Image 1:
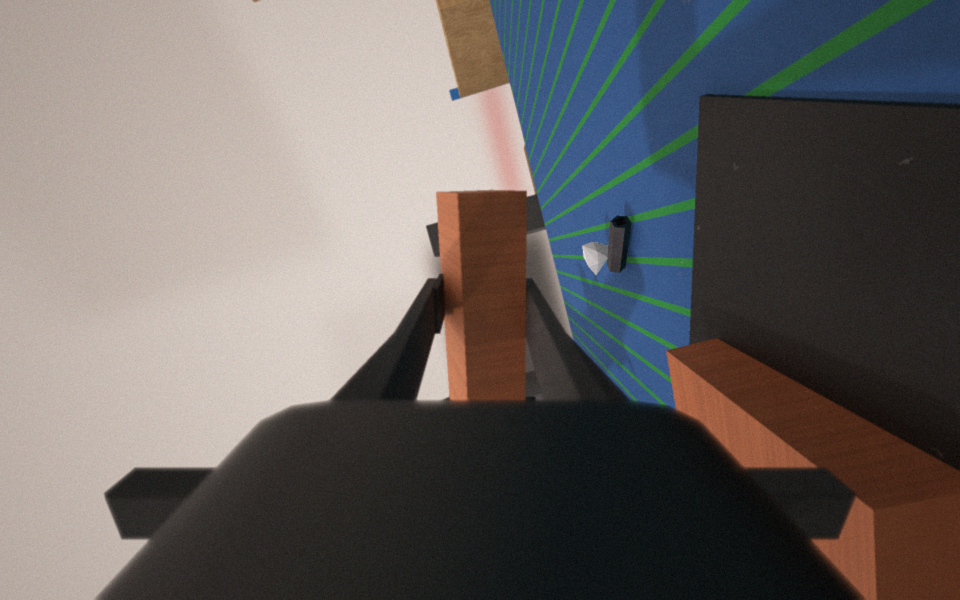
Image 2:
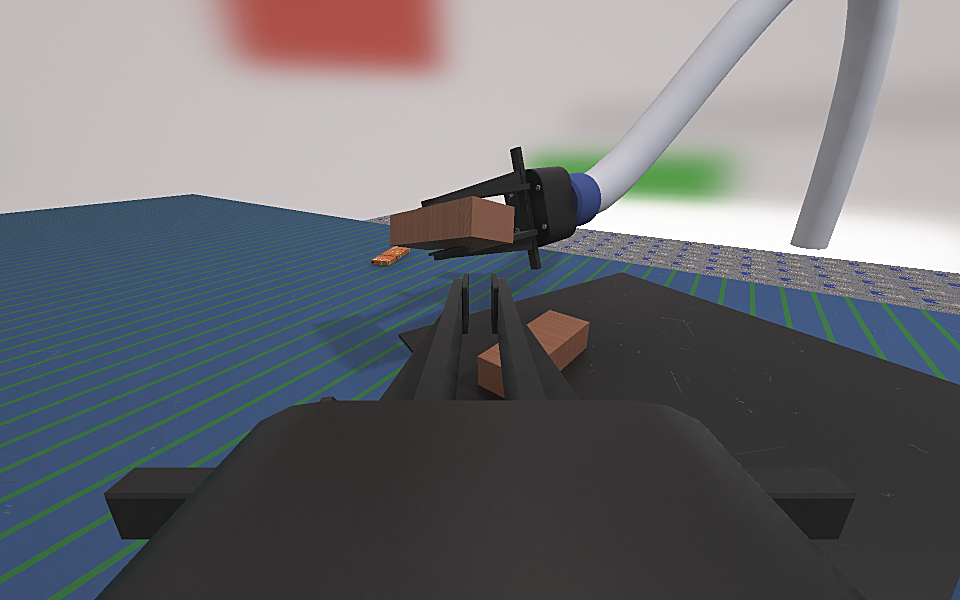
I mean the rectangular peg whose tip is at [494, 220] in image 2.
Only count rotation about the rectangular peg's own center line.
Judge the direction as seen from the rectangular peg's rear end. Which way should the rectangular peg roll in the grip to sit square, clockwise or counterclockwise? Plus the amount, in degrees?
Clockwise, 17.1°
